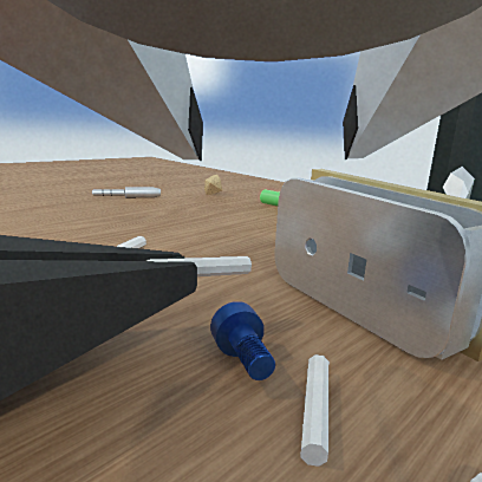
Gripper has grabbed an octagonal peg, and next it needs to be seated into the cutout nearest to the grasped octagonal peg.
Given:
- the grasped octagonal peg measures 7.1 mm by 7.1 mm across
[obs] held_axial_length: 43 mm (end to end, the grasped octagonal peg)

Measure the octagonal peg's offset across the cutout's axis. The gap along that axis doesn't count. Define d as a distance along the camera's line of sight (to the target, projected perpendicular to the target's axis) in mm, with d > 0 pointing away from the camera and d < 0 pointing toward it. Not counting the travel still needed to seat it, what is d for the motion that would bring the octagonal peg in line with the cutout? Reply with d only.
2.7

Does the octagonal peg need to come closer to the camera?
No.

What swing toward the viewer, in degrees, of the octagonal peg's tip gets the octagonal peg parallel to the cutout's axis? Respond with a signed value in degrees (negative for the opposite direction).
-3
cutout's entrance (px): (310, 246)
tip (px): (247, 265)
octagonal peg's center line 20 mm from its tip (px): (204, 267)
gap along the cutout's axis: 39.2 mm
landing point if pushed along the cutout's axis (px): (315, 252)
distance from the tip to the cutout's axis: 4.4 mm
